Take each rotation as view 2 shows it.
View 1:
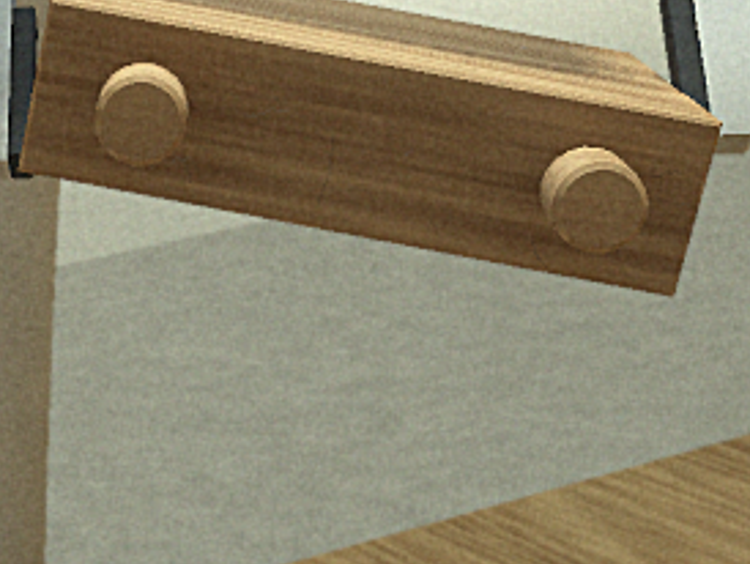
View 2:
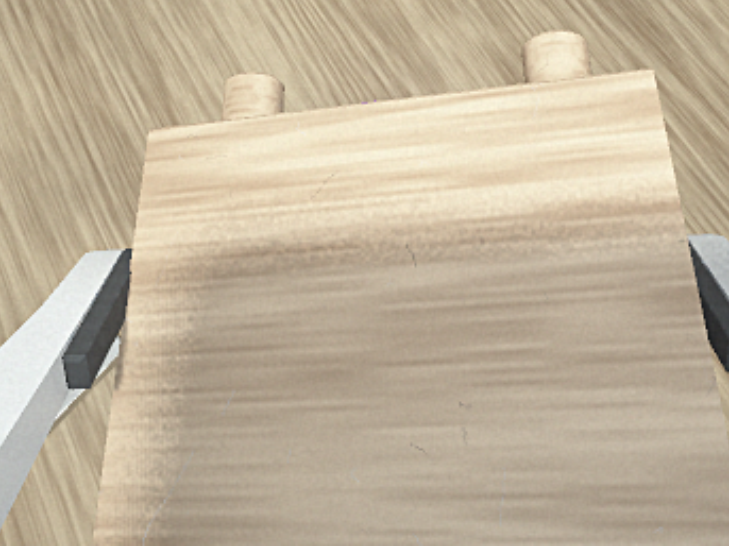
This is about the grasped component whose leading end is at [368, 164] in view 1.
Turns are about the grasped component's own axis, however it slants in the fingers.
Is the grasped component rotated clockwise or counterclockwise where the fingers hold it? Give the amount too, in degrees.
Counterclockwise, 13°
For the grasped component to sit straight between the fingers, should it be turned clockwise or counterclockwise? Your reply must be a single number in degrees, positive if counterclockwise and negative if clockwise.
-13
